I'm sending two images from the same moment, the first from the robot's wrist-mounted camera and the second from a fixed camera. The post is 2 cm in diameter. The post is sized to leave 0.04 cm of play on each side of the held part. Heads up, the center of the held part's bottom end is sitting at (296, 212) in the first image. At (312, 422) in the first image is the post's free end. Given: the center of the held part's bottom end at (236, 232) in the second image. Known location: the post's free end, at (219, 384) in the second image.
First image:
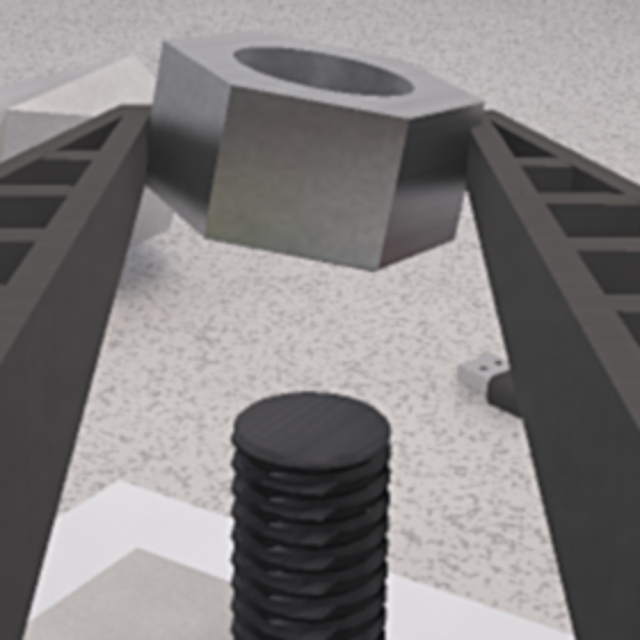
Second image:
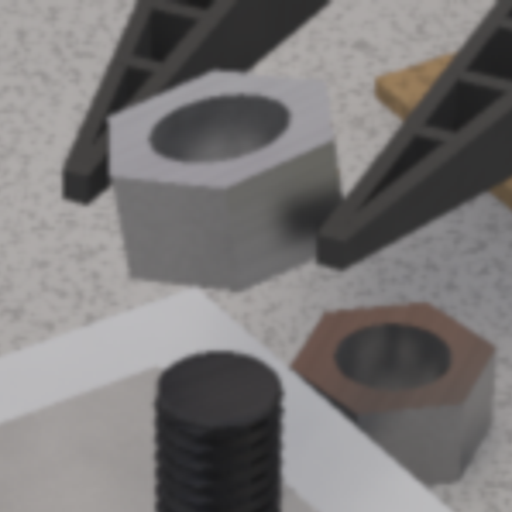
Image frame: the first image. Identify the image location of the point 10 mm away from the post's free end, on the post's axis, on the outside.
(313, 344)

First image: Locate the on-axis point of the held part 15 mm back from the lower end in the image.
(320, 87)

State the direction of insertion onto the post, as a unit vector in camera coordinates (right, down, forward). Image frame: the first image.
[-0.01, 0.97, 0.24]

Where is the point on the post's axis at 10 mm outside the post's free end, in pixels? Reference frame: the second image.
(219, 329)

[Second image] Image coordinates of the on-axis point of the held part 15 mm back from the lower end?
(221, 140)

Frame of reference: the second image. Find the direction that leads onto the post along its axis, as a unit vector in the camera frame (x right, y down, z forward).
[0.04, 0.74, 0.68]

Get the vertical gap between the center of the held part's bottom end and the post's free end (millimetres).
27 mm

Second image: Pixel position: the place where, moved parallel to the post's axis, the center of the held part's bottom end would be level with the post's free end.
(235, 383)

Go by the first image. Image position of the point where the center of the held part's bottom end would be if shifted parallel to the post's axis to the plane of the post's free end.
(293, 426)

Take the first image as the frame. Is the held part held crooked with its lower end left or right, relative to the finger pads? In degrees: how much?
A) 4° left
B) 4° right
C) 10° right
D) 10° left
D

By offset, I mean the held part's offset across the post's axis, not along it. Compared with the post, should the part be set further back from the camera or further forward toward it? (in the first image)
Further back

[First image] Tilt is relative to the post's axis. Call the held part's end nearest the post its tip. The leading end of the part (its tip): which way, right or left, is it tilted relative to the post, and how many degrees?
Left, 10°

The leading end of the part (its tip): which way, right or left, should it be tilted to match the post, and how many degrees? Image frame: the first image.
Right, 10°

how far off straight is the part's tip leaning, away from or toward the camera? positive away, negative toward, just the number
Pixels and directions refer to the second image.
-4°

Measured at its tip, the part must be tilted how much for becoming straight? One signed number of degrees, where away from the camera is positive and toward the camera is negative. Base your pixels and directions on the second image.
+4°
